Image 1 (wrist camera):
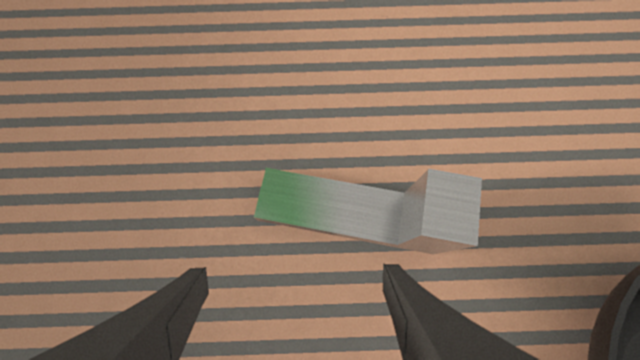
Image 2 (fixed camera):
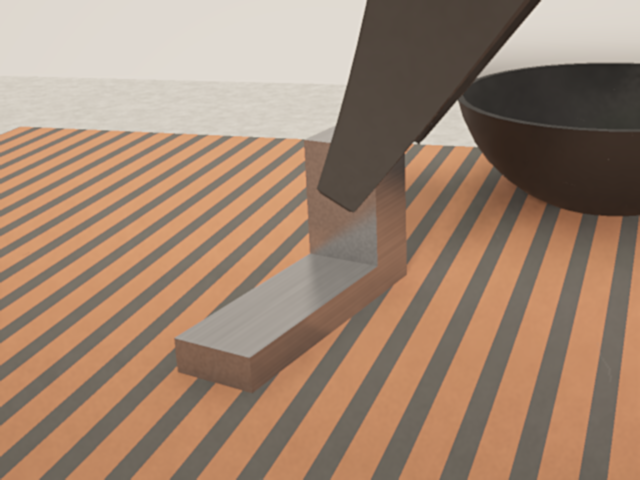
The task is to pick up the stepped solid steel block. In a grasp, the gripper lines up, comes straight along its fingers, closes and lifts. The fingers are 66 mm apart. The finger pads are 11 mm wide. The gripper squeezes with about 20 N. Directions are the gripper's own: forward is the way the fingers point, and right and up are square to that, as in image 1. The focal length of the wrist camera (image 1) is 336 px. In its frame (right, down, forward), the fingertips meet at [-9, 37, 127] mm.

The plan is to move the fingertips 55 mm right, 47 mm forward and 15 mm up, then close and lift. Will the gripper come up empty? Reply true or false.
false

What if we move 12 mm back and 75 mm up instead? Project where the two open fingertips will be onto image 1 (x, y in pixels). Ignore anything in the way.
[168, 70] and [397, 65]

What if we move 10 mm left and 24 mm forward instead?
[203, 252] and [350, 249]

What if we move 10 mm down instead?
[210, 303] and [381, 299]

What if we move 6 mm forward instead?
[212, 272] and [379, 269]

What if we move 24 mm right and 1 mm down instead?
[272, 280] and [447, 277]

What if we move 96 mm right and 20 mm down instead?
[458, 320] and [626, 317]
